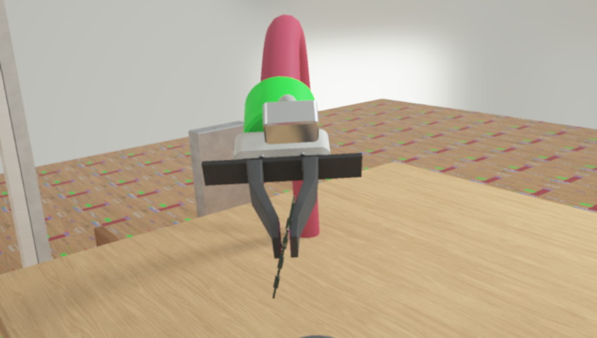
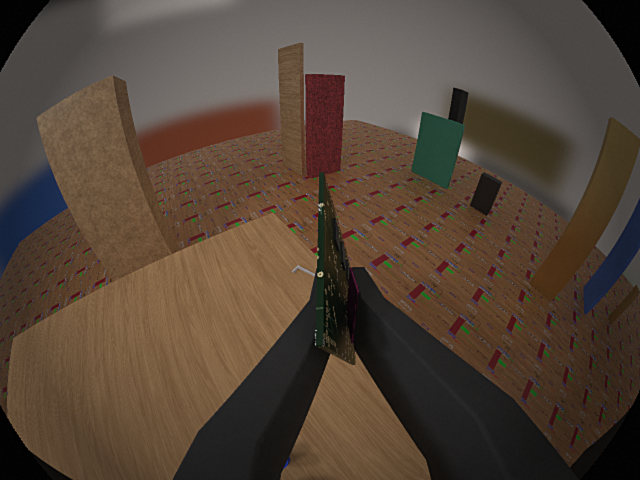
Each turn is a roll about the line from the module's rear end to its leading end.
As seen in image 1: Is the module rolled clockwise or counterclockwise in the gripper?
clockwise
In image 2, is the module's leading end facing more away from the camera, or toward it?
away
